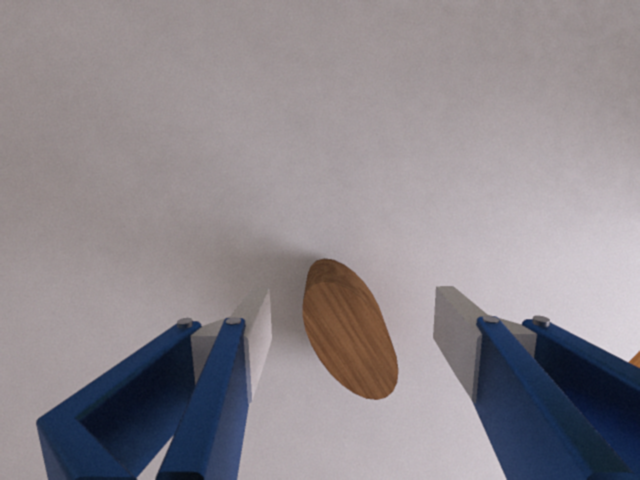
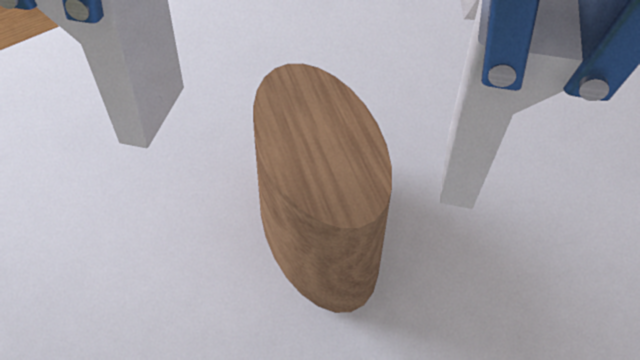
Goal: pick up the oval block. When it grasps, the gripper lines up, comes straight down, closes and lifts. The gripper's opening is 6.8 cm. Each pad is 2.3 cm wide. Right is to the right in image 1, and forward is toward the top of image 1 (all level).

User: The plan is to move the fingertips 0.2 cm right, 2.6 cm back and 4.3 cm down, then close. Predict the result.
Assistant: It's held firmly, and lifts cleanly.

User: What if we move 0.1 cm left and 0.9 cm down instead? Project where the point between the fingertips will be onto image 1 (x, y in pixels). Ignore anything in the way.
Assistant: (349, 304)

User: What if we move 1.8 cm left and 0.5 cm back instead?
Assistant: (310, 325)

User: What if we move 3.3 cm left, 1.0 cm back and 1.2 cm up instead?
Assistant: (270, 348)
